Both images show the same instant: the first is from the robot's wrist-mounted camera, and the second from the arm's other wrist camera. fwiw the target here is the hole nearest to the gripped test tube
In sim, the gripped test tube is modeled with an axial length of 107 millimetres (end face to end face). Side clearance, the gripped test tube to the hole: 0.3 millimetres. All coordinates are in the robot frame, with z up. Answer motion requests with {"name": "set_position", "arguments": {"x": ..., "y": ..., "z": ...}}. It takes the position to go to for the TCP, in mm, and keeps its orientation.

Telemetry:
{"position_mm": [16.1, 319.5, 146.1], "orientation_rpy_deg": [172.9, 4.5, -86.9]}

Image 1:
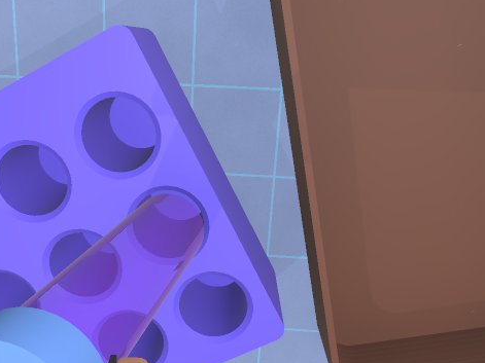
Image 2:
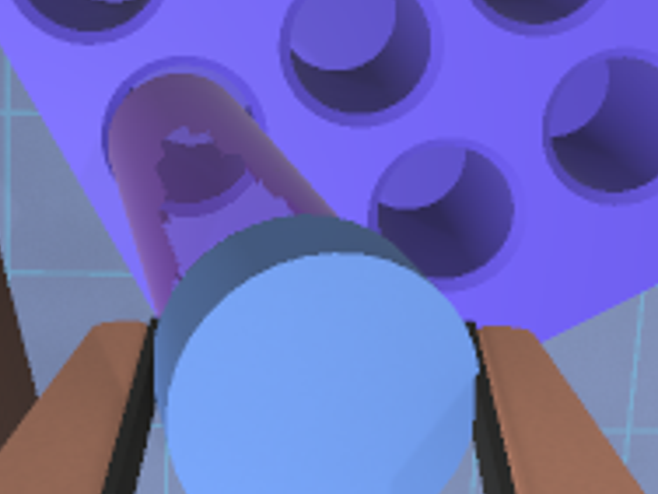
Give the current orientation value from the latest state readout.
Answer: [172.9, 4.5, -86.9]
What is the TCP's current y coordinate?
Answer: 319.5 mm
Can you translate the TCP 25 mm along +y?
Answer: {"name": "set_position", "arguments": {"x": 16.1, "y": 344.5, "z": 146.1}}
